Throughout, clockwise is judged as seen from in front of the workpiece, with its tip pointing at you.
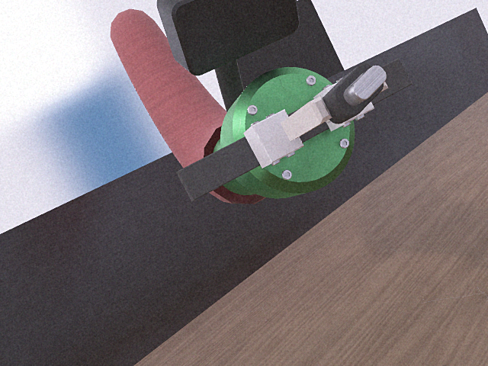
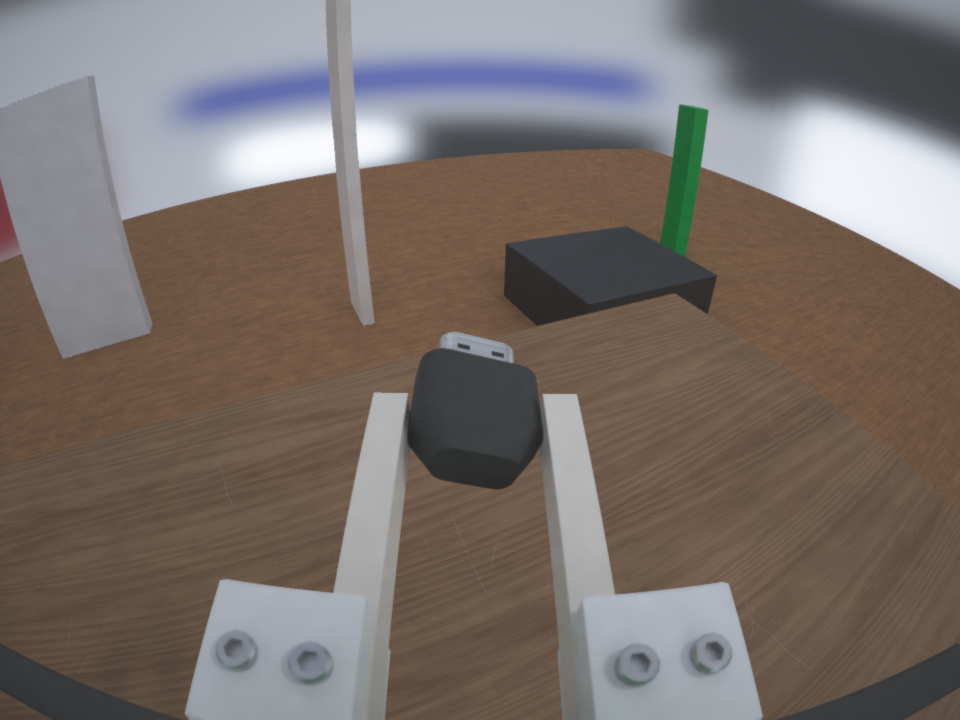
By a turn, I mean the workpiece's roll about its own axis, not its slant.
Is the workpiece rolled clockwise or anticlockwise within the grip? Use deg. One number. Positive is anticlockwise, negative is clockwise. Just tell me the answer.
15.7
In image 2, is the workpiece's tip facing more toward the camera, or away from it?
Away
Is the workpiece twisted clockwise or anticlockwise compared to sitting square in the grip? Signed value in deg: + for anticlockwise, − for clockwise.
15.7
